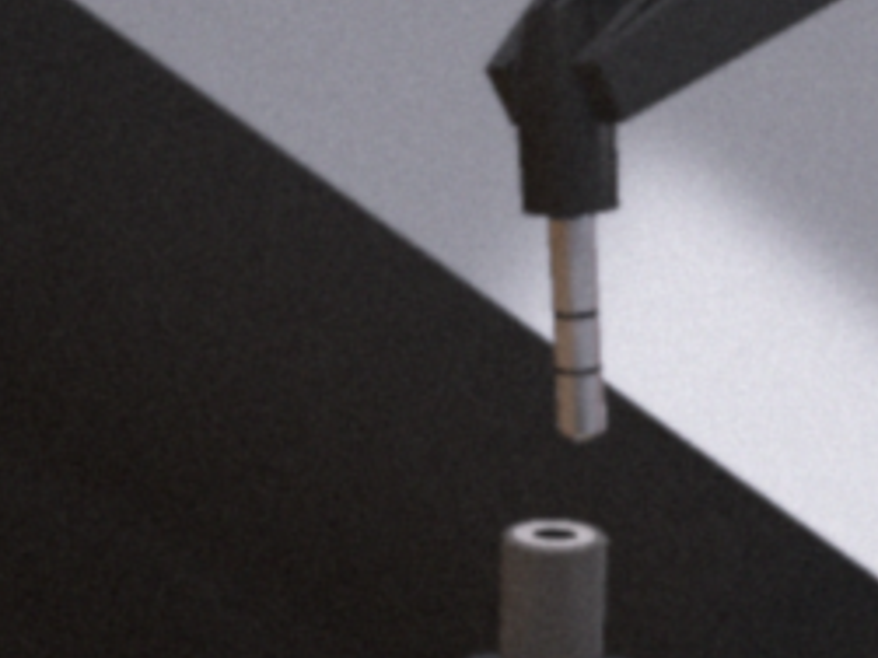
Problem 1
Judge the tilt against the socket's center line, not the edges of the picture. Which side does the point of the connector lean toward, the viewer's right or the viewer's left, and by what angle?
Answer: The viewer's right, 5°

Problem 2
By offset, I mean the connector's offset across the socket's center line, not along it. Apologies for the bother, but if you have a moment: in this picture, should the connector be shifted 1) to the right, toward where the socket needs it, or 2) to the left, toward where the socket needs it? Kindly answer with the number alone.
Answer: 2

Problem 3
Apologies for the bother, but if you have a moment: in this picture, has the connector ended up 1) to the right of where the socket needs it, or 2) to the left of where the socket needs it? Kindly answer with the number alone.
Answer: 1

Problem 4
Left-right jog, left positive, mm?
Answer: 3.4 mm

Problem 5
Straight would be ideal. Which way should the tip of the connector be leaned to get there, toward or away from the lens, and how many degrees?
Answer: Toward the lens, 6°

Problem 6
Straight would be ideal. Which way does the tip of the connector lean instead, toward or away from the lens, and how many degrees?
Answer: Away from the lens, 6°
